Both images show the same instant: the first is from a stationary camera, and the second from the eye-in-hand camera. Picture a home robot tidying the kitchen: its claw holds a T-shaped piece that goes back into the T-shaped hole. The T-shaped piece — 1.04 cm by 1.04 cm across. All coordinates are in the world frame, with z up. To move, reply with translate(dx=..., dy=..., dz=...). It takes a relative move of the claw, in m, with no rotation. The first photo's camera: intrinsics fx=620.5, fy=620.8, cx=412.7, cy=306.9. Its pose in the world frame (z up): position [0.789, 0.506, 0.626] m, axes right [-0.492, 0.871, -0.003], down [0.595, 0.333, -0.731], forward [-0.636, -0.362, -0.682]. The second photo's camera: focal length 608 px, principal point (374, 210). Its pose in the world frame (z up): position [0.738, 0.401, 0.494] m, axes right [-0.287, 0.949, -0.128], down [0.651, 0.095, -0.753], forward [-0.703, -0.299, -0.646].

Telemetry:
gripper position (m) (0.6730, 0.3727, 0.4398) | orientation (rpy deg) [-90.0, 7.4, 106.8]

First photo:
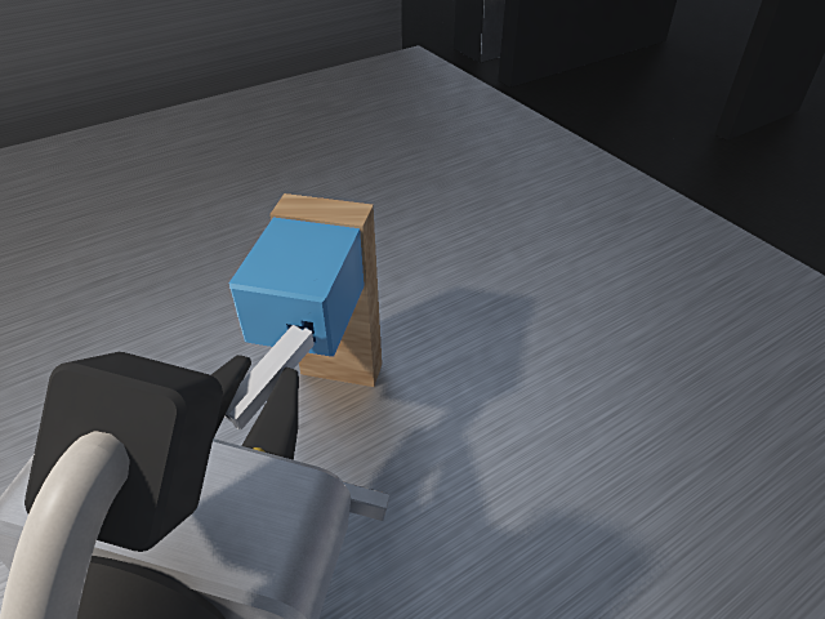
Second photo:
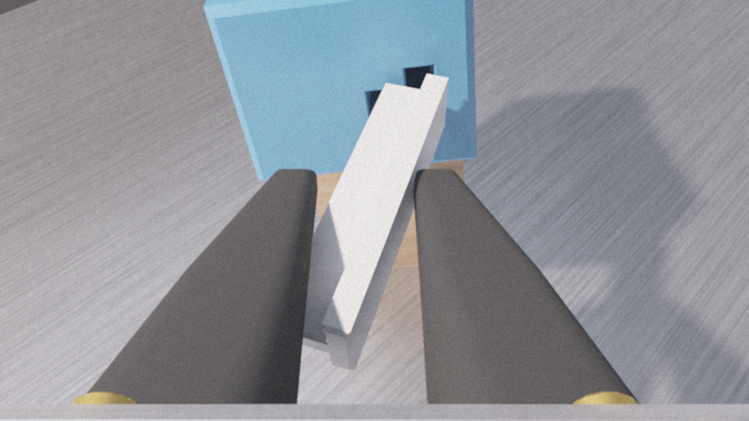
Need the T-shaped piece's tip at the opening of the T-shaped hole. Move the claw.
translate(dx=-0.0018, dy=-0.0033, dz=-0.0025)
